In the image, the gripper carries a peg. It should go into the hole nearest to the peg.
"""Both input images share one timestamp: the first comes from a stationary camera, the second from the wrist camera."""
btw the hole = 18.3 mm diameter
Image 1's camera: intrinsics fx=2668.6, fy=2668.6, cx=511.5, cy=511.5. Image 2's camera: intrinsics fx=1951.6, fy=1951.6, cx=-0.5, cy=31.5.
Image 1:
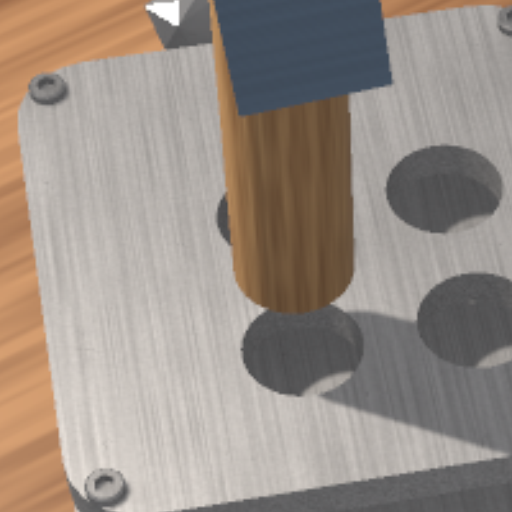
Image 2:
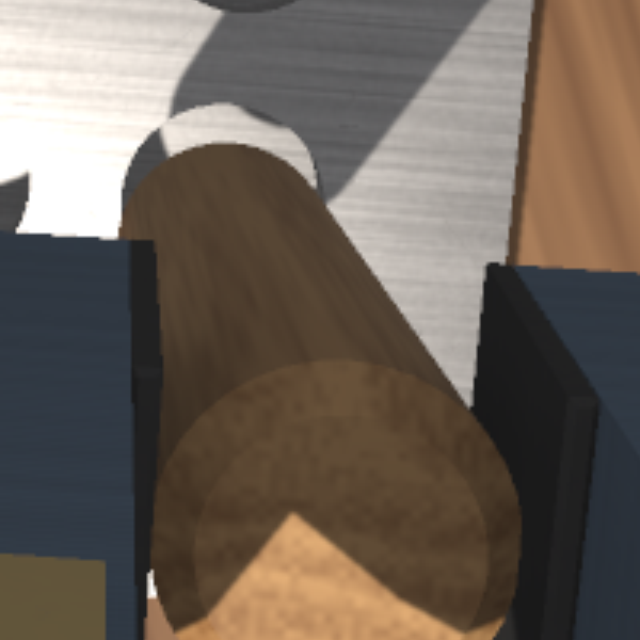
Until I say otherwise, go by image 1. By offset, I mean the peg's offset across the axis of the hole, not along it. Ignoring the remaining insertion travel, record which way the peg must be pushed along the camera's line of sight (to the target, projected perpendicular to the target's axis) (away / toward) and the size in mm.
Toward, 0.9 mm

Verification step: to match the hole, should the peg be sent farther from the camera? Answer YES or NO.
NO

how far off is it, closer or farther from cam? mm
farther, 0.9 mm
